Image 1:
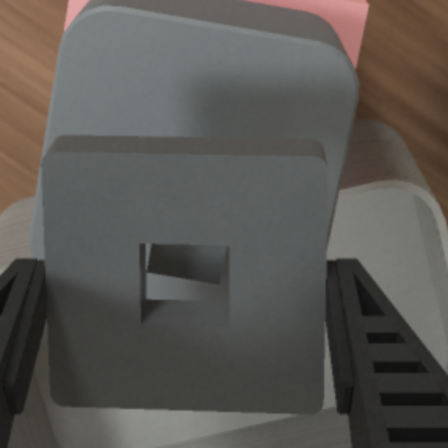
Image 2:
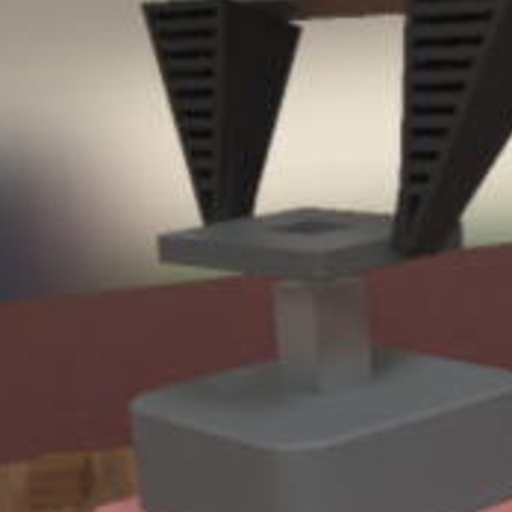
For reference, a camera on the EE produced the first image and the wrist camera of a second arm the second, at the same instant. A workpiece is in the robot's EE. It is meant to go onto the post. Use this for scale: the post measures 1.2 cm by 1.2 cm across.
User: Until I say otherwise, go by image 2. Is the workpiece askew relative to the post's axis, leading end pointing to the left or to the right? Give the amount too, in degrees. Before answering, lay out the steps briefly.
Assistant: Leading end at [312, 254]
10 mm back along its center line: [309, 200]
If it were straight, that would be at [307, 200]
The difference has a component of 2.3 px to the right
At about 5.49 px/mm, that's 2.3 / 5.49 = 0.4 mm
Its back end leans asin(0.4 / 10) = 2° that way, so its leading end points to the left
So: left, 2 deg
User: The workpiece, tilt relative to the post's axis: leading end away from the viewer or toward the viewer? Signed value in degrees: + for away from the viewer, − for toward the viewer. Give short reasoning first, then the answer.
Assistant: If it were straight, the workpiece would be seen about 81° from end-on
It's seen about 81° from end-on
Its back end leans 81 - 81 = 0°
So: 0
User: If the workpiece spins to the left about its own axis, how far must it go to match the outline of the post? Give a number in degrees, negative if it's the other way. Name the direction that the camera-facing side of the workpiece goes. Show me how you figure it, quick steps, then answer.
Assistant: Across its leading end, its midline runs from [233, 246] to [397, 263]
Matched to the post, that would run from [248, 243] to [383, 266]
So it's rolled about 10° to the right
So: 10
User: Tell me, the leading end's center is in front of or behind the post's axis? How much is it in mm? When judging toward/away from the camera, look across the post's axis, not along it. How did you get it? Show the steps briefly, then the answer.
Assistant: Image 2: leading end at [312, 254], post at [318, 281]
Image 1: leading end at [188, 261], post at [189, 244]
Let g be the gap along the axis, d the offset away from image 2's camera, and s the offset to the right in image 2
s ≈ -0.7 mm
In image 2 it looks 5.0 mm out along the axis: 0.98 g + 0.17 d = 5.0
In image 1 it looks 0.1 mm across the axis (right is positive): 0.75 d - 0.66 s = 0.1
Solving: g = 5.2 mm, d = -0.5 mm
So: in front, 0.5 mm
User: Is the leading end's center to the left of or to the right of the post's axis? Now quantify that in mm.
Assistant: left, 0.7 mm
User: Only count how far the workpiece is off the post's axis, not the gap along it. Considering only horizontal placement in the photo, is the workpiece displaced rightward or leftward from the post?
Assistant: It's displaced leftward.
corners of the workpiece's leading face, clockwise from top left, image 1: [51, 133], [324, 138], [320, 384], [60, 376]
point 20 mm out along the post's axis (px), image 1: [179, 346]
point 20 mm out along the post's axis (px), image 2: [308, 173]
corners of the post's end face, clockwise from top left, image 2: [272, 284], [323, 273], [363, 278], [311, 290]
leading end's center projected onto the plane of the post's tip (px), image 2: [314, 282]
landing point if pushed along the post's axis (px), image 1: [190, 239]
